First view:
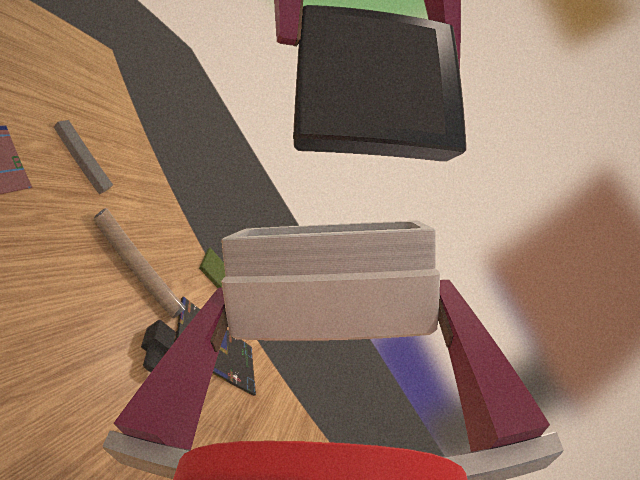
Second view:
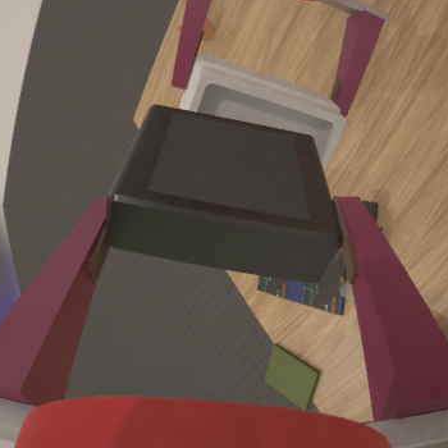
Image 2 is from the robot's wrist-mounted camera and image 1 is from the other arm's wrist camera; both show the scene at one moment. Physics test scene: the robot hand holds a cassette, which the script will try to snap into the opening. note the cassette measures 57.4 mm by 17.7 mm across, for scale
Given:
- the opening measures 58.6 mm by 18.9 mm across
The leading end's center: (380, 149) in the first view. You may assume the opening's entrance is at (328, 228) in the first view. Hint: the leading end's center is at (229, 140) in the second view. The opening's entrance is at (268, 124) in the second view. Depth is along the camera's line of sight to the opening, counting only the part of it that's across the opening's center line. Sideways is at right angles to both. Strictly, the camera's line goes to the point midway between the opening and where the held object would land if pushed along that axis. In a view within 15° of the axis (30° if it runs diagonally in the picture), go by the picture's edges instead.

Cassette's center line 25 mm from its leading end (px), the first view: (379, 82)
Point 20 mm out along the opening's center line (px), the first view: (324, 167)
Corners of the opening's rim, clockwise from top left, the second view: (207, 81), (338, 124), (321, 163), (192, 124)
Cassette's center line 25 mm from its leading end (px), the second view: (226, 182)
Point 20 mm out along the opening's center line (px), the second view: (277, 143)
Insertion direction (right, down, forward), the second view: [-0.04, -0.38, 0.92]
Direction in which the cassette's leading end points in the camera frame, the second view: [0.08, -0.49, 0.87]
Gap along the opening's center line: 25.2 mm
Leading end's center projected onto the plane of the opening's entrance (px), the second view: (223, 116)
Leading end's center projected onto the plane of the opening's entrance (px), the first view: (384, 225)
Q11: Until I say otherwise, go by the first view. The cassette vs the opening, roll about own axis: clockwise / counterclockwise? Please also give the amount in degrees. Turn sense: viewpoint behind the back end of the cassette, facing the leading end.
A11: 8 degrees counterclockwise
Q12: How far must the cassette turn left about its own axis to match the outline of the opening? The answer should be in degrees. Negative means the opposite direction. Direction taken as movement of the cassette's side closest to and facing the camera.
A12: 8
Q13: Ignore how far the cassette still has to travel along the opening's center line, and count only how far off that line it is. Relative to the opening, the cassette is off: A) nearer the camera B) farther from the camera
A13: B
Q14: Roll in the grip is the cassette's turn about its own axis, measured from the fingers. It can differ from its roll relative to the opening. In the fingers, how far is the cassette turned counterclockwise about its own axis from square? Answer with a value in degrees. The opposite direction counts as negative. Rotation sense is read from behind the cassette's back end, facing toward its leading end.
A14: -14
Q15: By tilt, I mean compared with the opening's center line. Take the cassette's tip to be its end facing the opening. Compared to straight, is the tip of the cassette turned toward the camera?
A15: Yes
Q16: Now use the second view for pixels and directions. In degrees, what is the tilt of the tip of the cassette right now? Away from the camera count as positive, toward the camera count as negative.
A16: -4°
